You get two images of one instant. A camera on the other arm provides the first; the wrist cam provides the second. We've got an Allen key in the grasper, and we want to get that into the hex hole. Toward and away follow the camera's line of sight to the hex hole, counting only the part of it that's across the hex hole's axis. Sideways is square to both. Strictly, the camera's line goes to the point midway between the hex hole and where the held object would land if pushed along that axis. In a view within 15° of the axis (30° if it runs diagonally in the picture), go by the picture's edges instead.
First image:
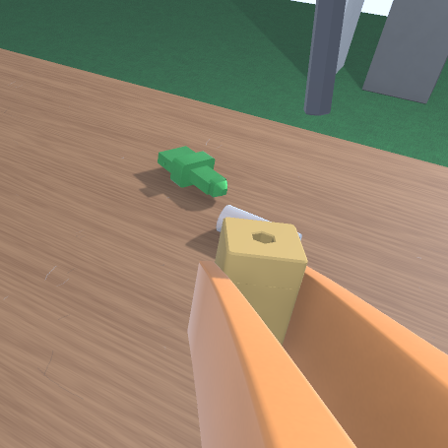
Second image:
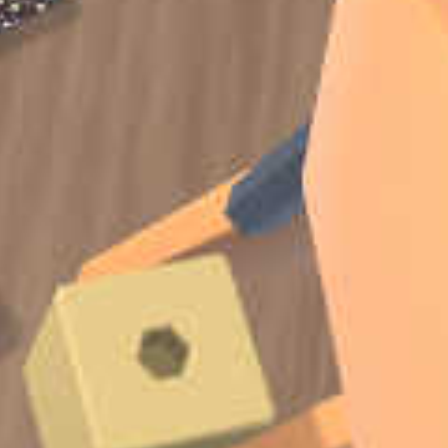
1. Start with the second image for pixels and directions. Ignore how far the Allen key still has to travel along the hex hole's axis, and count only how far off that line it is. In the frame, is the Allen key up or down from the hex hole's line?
It's up from the line in the frame.
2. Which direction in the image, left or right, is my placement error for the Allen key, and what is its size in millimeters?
Right, 2.0 mm
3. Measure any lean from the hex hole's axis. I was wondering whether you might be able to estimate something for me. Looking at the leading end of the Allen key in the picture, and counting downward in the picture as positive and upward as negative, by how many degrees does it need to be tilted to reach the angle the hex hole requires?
+7.6°
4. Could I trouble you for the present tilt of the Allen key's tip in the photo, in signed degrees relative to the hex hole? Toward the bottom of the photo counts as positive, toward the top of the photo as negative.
-7.6°
